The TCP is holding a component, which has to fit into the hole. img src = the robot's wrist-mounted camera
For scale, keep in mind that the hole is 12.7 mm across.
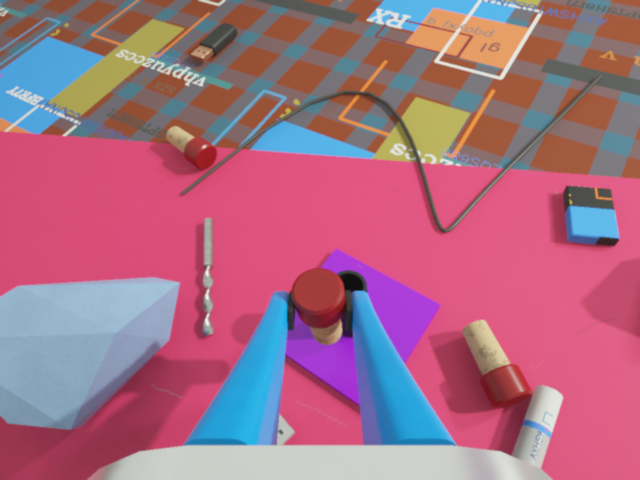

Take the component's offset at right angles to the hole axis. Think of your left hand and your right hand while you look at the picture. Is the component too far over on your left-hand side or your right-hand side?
It's too far over on the left-hand side.
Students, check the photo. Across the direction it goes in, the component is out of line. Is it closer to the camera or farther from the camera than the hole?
Closer
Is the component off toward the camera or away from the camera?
toward the camera
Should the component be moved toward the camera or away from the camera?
away from the camera
